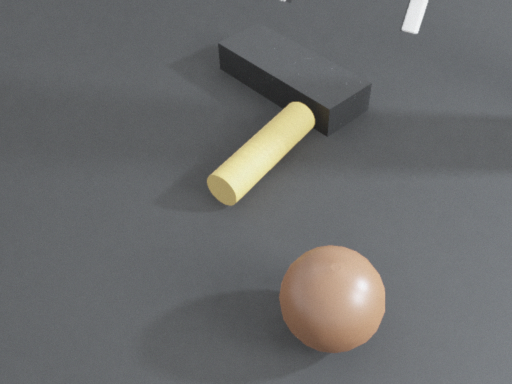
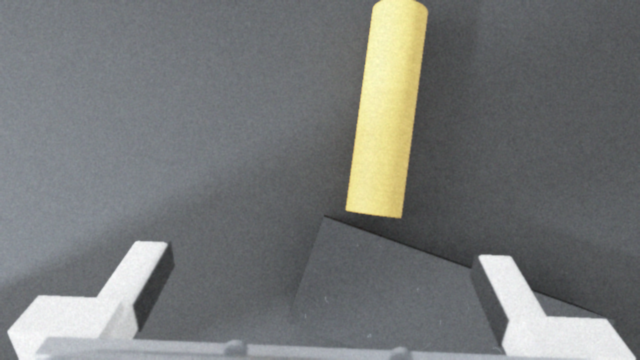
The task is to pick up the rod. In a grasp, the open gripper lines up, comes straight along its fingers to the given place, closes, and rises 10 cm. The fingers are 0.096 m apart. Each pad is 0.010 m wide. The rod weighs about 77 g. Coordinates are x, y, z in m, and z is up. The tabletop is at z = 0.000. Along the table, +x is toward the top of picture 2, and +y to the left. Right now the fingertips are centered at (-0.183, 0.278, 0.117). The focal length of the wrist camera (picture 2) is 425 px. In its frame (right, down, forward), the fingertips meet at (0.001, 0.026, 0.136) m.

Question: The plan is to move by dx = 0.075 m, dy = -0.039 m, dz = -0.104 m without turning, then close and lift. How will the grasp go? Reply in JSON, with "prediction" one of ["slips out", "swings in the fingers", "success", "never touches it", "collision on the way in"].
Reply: {"prediction": "success"}
